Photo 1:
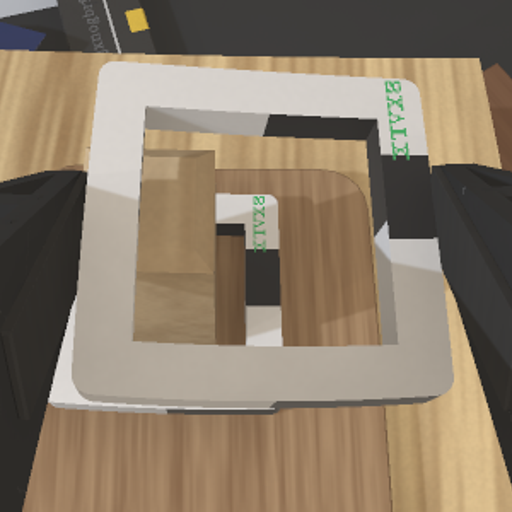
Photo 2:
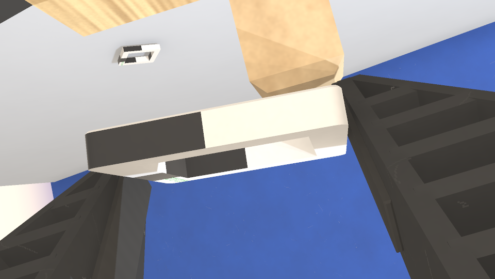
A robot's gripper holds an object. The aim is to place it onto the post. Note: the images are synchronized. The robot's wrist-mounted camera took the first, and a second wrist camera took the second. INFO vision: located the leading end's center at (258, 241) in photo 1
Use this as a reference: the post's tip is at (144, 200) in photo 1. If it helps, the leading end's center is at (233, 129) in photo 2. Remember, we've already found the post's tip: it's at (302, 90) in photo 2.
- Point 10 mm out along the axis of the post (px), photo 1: (136, 155)
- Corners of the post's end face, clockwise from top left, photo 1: (99, 154), (196, 157), (193, 248), (91, 244)
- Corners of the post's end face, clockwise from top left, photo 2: (267, 93), (334, 74), (334, 88), (275, 104)
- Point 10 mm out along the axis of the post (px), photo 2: (318, 150)
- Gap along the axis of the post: 4.2 mm
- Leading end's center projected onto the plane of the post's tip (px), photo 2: (226, 103)
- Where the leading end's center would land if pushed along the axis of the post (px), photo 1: (256, 256)
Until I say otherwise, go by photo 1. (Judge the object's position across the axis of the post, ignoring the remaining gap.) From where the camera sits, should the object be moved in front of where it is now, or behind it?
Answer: behind
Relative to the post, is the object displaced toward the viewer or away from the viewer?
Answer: Toward the viewer
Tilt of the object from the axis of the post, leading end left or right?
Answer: Left
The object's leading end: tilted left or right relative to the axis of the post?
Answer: Left
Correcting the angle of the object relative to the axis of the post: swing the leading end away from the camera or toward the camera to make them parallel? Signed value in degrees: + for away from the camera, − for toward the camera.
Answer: -2
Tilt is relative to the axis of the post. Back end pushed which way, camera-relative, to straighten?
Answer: Away from the camera.
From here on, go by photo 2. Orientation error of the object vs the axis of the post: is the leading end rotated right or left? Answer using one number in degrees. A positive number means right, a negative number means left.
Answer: 5
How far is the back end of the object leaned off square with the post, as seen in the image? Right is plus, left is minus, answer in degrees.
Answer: -5°
